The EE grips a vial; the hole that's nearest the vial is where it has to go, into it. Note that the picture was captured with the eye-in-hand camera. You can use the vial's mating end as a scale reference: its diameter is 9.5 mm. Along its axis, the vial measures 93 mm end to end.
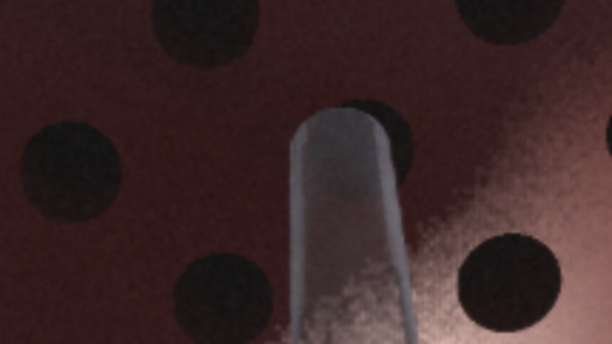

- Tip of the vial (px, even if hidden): (339, 152)
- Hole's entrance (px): (360, 152)
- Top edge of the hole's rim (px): (364, 99)
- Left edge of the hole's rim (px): (307, 151)
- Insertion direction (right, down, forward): [0.07, -0.40, 0.91]
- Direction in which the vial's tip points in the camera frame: [0.09, -0.52, 0.85]
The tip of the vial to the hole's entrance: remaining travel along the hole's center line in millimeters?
Unclear when looking along the axis: roughly 2 to 22 mm. A side view would settle it.
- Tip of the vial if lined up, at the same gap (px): (367, 172)
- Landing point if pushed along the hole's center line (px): (334, 133)
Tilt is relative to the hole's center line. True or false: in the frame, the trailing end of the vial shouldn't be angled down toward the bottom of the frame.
True
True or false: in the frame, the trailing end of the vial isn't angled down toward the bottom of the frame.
False
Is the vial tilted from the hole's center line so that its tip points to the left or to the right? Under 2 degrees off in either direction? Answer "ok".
ok
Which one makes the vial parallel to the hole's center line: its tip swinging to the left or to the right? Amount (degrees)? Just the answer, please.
Left, 1 degree
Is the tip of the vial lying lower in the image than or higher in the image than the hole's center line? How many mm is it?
Higher, 1.8 mm
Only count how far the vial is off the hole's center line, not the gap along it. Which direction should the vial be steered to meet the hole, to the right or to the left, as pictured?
It should be steered to the right.
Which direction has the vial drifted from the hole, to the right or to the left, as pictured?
It has drifted to the left.
